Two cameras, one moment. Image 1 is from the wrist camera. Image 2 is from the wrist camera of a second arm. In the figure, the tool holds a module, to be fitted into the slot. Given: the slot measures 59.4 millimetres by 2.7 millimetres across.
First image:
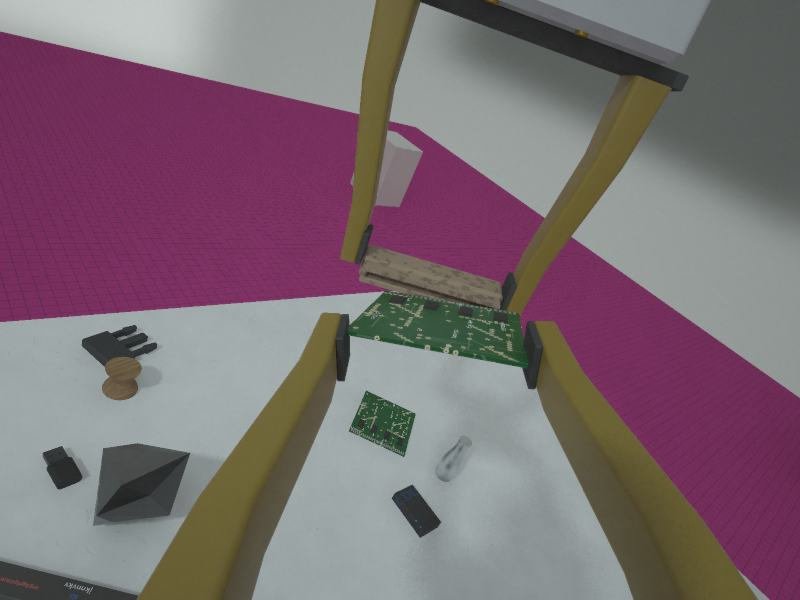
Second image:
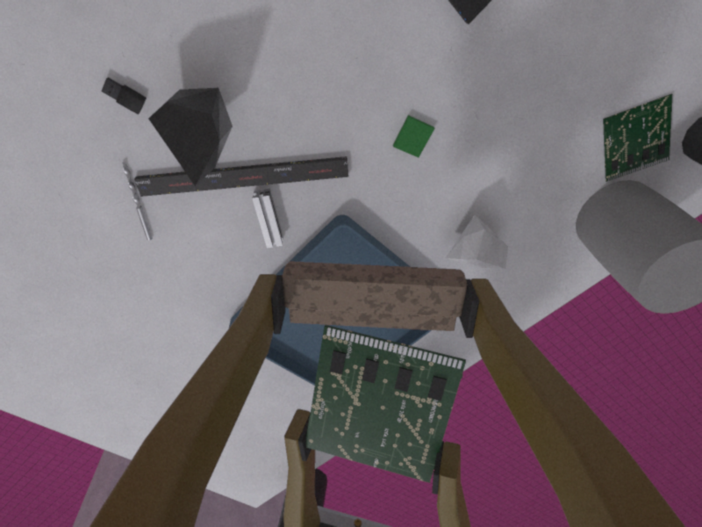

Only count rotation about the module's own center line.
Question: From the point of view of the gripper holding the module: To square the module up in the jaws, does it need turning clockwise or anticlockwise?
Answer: anticlockwise
